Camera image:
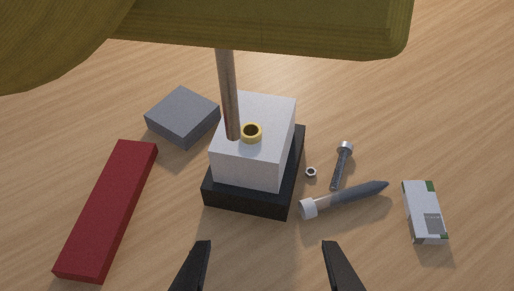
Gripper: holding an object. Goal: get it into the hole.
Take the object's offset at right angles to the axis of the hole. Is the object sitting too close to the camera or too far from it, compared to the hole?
Too close
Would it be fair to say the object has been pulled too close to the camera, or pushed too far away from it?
pulled
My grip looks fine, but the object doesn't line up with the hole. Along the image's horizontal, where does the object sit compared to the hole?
To the left of it.
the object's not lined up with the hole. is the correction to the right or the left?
to the right
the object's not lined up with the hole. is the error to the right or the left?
to the left
